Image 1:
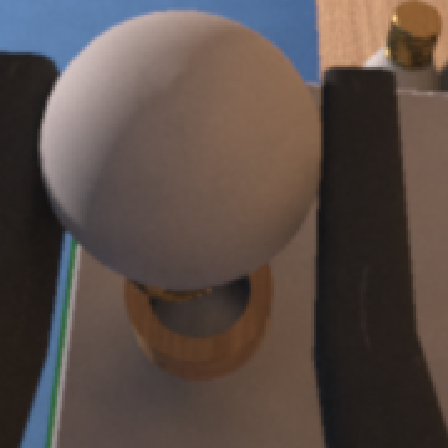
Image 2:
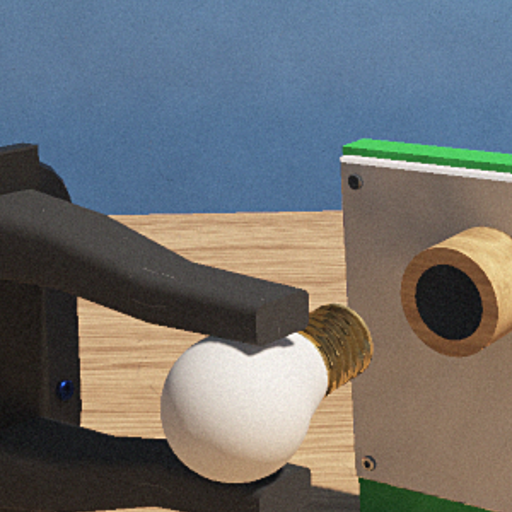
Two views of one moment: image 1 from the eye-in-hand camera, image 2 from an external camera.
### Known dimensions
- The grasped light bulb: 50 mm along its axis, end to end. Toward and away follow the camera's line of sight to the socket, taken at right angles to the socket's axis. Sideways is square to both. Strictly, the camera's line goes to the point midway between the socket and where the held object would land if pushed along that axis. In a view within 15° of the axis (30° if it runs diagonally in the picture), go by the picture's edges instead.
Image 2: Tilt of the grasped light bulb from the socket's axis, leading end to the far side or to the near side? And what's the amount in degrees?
3 deg to the near side
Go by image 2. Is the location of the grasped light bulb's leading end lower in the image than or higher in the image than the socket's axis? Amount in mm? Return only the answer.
4.1 mm higher
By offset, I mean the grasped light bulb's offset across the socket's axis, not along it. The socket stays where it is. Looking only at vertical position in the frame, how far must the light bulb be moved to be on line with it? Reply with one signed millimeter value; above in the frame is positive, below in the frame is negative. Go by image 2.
-4.1 mm
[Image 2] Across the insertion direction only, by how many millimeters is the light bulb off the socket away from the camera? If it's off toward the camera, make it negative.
+2.1 mm
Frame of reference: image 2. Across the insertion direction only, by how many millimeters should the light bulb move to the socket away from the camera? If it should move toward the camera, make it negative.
-2.1 mm
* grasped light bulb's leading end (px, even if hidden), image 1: x=175, y=246
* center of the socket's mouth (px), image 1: x=199, y=288
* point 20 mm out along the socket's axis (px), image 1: x=197, y=255
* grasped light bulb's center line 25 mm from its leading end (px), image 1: x=182, y=185
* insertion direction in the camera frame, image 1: [-0.14, 0.35, 0.92]
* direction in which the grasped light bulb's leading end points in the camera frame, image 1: [-0.21, 0.33, 0.92]
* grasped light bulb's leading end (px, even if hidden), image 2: x=343, y=338
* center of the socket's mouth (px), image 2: x=448, y=302
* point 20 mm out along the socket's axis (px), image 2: x=401, y=328
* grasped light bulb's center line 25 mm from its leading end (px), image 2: x=270, y=384
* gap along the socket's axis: 36.4 mm
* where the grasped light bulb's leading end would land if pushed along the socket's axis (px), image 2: x=433, y=290
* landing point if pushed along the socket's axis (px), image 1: x=184, y=309
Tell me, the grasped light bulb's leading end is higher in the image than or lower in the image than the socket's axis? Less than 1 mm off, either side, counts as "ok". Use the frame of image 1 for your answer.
lower
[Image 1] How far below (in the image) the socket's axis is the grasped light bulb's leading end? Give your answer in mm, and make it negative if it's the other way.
+4.0
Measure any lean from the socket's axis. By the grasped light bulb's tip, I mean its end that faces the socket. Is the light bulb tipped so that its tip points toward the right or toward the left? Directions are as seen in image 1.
Its tip points toward the left.
